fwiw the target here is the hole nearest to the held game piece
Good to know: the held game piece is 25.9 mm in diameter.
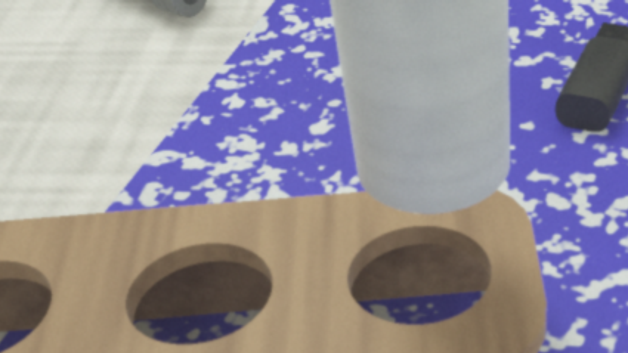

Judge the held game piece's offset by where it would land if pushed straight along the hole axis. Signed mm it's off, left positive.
-4.3 mm

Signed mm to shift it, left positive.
4.3 mm

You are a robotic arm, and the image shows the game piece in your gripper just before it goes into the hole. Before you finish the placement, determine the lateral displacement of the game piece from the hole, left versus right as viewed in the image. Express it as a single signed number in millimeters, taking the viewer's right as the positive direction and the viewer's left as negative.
+4.3 mm

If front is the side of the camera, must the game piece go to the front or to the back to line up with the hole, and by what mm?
To the front, 1.8 mm.
